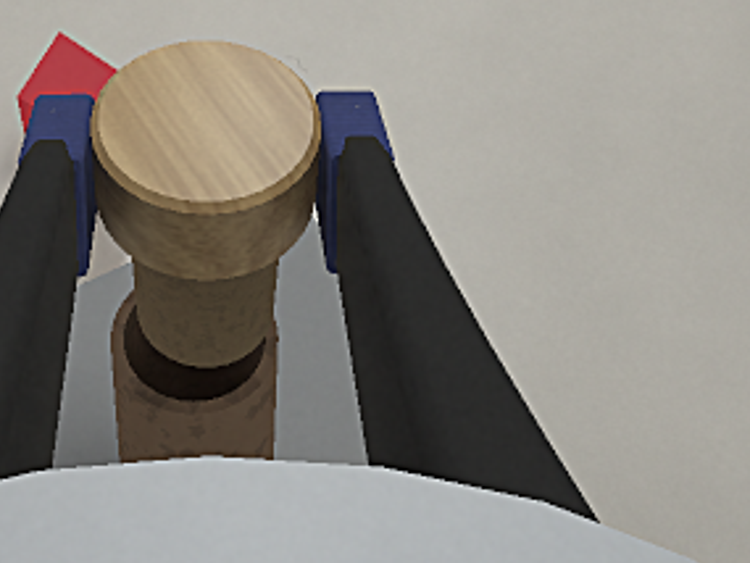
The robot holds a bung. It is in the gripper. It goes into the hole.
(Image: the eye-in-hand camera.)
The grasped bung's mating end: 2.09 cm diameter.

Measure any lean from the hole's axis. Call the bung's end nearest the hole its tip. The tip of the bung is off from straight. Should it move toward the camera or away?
toward

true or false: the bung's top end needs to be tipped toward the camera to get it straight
false

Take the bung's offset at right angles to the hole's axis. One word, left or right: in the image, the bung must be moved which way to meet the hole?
left

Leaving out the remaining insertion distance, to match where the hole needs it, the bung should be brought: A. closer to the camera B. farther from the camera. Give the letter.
B

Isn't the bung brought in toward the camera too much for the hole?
Yes
